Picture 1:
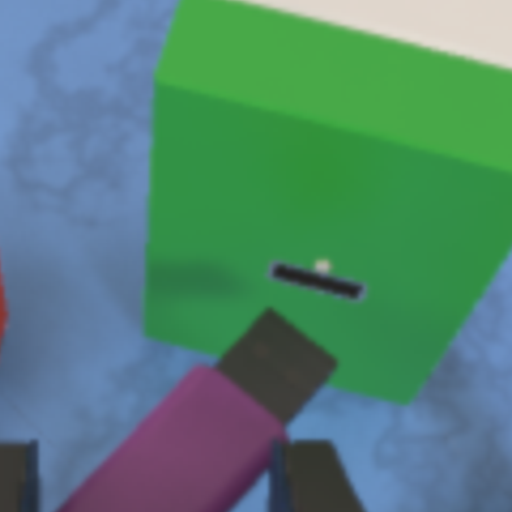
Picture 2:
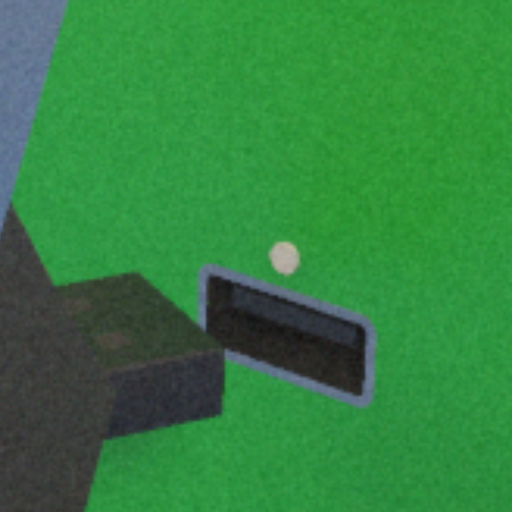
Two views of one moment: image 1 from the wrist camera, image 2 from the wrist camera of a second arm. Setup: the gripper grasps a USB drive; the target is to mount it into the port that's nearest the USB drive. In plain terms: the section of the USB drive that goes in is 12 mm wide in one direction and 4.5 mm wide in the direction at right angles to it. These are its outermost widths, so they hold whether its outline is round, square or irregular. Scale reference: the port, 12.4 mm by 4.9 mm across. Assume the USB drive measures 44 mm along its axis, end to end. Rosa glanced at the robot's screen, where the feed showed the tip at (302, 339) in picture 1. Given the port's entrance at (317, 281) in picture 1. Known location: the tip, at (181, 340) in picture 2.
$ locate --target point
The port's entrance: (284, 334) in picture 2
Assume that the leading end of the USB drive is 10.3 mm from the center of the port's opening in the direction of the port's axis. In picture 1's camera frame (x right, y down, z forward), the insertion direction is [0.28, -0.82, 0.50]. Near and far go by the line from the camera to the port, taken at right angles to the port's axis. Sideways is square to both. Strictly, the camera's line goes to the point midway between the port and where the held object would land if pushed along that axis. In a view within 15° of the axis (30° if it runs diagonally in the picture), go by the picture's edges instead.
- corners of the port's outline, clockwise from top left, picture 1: (275, 262), (363, 285), (357, 299), (271, 277)
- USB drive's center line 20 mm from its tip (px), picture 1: (202, 448)
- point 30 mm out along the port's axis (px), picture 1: (264, 486)
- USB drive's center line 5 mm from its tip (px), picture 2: (104, 356)
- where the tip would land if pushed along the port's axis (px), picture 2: (283, 285)
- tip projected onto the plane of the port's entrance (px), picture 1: (319, 270)
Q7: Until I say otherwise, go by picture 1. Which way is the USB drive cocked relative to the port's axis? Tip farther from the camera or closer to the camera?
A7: farther
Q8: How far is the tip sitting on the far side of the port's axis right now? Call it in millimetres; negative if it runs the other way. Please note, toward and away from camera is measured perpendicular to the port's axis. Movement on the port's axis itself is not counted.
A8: -3.3
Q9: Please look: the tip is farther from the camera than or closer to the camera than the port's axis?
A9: closer
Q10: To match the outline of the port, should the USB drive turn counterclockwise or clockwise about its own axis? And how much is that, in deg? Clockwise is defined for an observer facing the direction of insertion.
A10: 0 deg
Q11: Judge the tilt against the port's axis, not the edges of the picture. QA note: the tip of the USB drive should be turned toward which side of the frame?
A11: Left
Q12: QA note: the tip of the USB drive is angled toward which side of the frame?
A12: Right
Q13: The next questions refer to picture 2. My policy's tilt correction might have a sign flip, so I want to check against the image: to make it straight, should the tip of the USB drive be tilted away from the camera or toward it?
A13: The tip should be tilted away from the camera.
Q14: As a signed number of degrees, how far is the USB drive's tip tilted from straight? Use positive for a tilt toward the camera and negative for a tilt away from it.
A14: +20°
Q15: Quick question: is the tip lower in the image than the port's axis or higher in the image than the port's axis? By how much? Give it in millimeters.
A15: 2.7 mm higher
